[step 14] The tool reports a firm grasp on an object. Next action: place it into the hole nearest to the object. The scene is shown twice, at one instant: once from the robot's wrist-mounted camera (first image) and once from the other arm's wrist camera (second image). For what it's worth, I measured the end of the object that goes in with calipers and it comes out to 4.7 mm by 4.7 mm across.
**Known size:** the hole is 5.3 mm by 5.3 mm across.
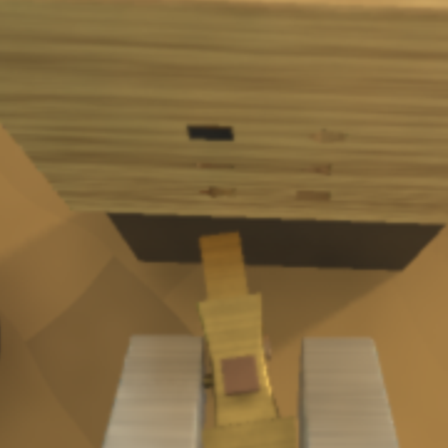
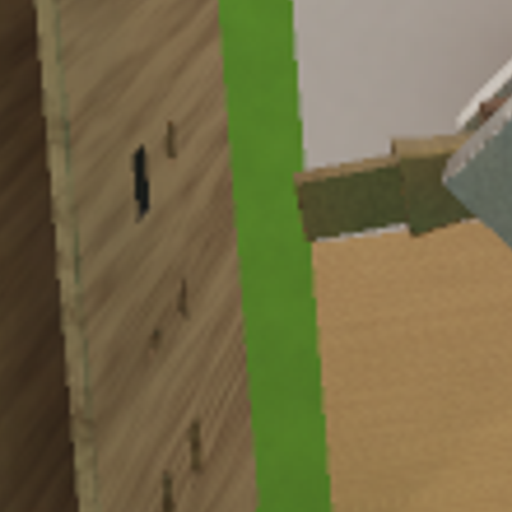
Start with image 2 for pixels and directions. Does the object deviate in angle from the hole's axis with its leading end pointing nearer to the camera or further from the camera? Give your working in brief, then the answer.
If it were straight, the object would be seen about 82° from end-on
It's seen about 91° from end-on
Its rear end leans 91 - 82 = 9° further from the camera, so its leading end points nearer to the camera
=> nearer

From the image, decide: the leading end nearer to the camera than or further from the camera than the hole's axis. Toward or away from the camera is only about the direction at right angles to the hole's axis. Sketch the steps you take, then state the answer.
Image 2: leading end at (299, 207), hole at (141, 182)
Image 1: leading end at (219, 240), hole at (210, 133)
Let g be the gap along the axis, d the offset away from image 2's camera, and s the offset downward in image 2
s ≈ 2.7 mm
In image 2 it looks 12.1 mm out along the axis: 0.98 g + 0.19 d = 12.1
In image 1 it looks 1.5 mm across the axis (right is positive): 0.99 d - 0.15 s = 1.5
Solving: g = 12.0 mm, d = 1.9 mm
=> further

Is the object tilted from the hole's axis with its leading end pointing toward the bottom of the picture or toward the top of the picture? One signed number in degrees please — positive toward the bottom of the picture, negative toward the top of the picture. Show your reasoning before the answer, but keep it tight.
Leading end at (299, 207)
10 mm back along its center line: (425, 183)
If it were straight, that would be at (426, 200)
The difference has a component of 16.9 px toward the top of the picture
At about 12.93 px/mm, that's 16.9 / 12.93 = 1.3 mm
Its rear end leans asin(1.3 / 10) = 7° that way, so its leading end points toward the bottom of the picture
=> 7
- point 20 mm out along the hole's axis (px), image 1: (204, 302)
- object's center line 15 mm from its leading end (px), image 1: (237, 361)
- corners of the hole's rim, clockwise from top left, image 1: (186, 124), (232, 126), (233, 141), (189, 139)
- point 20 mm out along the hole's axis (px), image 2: (397, 167)
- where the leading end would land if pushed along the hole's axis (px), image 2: (147, 216)
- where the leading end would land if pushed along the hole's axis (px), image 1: (223, 142)
